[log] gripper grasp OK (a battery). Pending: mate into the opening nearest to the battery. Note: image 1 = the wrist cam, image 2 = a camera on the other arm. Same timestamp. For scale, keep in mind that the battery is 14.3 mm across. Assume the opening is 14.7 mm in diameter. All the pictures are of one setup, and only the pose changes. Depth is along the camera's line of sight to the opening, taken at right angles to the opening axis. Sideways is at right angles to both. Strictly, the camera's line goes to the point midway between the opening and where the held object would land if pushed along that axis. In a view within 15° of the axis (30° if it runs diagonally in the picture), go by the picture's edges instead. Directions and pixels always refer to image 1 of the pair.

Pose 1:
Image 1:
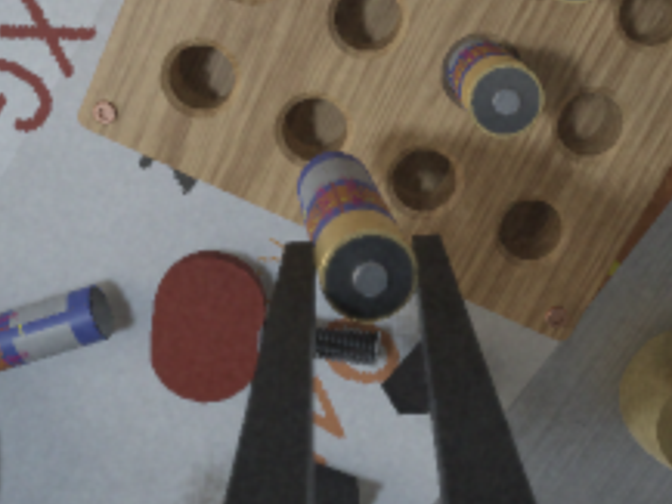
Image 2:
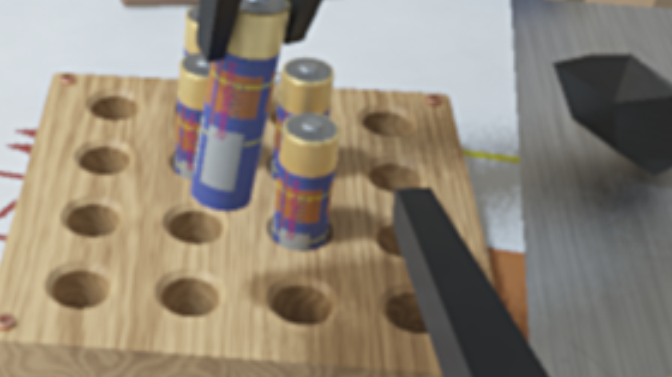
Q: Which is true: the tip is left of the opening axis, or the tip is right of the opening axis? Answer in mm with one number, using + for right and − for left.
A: 4.7

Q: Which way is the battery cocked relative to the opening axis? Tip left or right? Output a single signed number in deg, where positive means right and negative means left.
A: -6

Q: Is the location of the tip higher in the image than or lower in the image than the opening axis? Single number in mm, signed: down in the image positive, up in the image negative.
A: 3.8

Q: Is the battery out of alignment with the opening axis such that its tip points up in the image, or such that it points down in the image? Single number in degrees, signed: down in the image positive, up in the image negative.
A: 1

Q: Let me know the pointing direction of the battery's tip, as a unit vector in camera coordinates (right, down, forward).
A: [-0.10, -0.26, 0.96]

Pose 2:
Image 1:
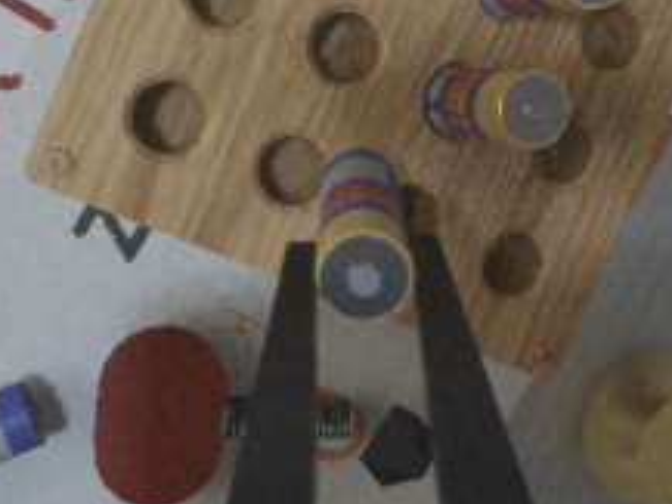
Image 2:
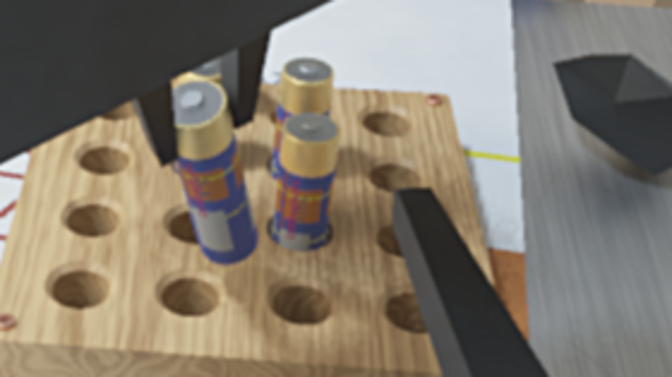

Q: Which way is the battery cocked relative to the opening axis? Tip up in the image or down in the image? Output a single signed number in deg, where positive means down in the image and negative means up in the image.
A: -14

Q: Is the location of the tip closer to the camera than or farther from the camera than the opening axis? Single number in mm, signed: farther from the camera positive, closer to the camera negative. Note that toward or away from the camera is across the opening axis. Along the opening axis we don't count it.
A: 8.7

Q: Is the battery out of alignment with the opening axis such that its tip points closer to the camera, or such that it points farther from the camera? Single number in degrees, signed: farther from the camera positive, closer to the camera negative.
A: 12

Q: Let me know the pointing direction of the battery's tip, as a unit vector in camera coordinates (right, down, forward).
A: [0.01, -0.27, 0.96]

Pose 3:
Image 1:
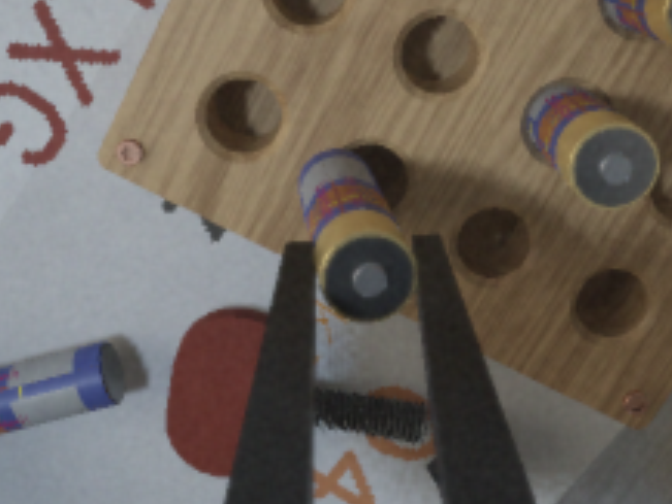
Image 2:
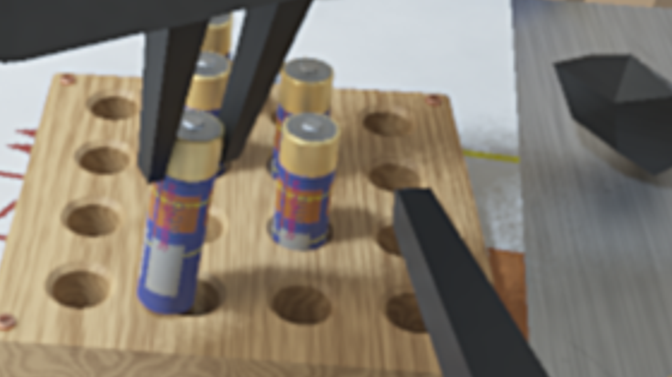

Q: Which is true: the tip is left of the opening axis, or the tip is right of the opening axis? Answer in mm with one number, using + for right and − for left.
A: -6.9

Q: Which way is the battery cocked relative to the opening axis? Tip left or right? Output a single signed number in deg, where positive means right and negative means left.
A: -6

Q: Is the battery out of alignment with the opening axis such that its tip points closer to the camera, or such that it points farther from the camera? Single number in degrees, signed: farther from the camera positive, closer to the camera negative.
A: 0

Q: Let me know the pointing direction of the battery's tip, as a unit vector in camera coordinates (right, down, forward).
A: [-0.10, -0.27, 0.96]

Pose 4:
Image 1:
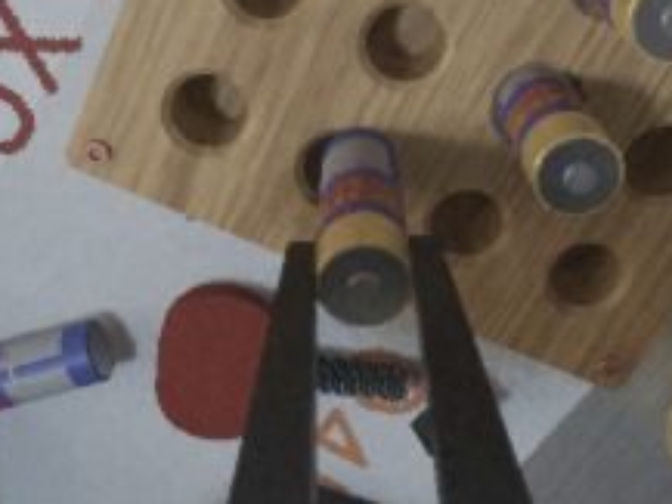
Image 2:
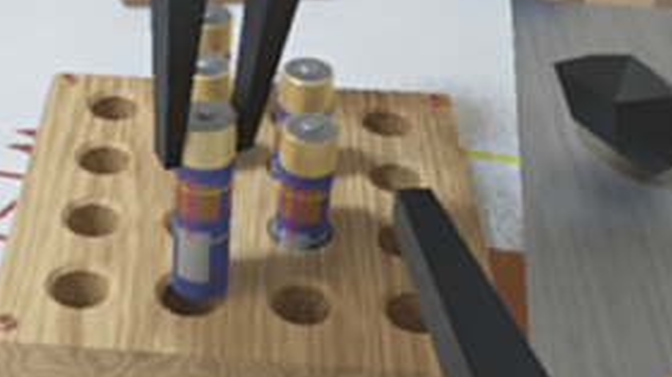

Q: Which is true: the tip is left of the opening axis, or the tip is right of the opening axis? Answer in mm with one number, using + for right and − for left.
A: 3.6

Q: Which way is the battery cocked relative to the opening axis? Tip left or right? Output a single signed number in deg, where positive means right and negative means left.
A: 0

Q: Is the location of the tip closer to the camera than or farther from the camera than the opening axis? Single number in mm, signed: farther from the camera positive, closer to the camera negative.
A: -2.1

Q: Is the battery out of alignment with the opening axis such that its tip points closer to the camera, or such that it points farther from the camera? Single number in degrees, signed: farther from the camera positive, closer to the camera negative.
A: 1

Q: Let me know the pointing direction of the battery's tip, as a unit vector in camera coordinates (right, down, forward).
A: [0.01, -0.38, 0.92]
